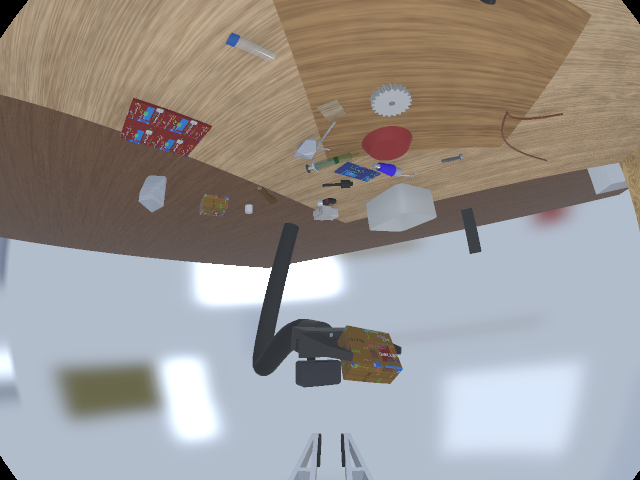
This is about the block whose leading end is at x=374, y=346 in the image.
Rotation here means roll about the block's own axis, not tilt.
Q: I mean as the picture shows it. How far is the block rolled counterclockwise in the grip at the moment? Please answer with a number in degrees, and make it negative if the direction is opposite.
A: -17
